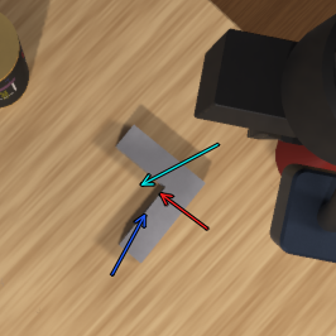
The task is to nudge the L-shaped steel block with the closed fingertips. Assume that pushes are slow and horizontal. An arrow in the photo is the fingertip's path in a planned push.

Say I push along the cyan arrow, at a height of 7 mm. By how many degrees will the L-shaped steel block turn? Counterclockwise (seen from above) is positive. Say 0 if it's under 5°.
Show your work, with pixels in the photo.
The push goes from [217, 144] to [142, 184].
In the photo, it goes mostly left.
The center of mass is at [156, 191].
The push's line passes above the center of mass.
Pushing left, above the center of mass, turns it counterclockwise.
Answer: 19
